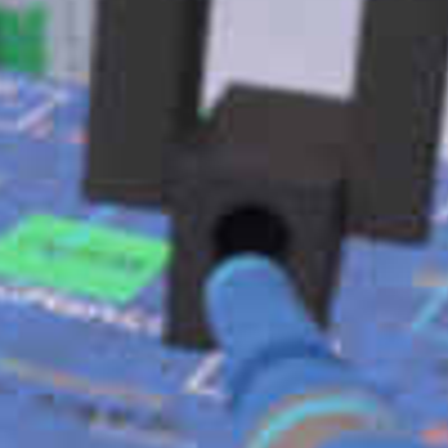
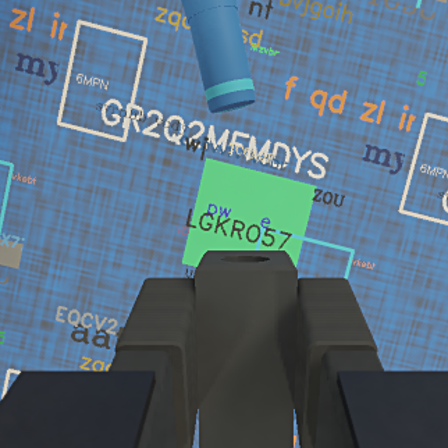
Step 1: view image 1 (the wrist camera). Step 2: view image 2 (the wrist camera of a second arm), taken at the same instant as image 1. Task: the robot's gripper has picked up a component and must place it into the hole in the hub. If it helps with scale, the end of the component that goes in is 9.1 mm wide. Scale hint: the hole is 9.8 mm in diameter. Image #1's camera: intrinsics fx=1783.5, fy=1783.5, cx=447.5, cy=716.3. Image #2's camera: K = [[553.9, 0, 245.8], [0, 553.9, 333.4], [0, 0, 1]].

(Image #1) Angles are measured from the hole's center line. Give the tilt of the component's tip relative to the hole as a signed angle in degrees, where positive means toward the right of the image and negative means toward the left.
-13°
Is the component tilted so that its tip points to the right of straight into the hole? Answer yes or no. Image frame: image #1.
no
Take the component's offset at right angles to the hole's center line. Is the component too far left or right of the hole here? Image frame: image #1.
right
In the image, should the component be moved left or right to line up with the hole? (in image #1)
Left
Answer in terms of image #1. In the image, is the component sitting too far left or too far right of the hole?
Right
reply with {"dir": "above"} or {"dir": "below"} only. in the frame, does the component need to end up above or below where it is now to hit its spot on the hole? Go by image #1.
{"dir": "below"}
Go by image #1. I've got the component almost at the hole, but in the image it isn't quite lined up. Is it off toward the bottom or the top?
top
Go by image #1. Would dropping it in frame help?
Yes
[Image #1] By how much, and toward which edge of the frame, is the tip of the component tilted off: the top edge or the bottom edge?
3° toward the top edge
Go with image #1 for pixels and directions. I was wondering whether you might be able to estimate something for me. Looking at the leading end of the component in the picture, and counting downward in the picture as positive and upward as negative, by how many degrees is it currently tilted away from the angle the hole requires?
-3°
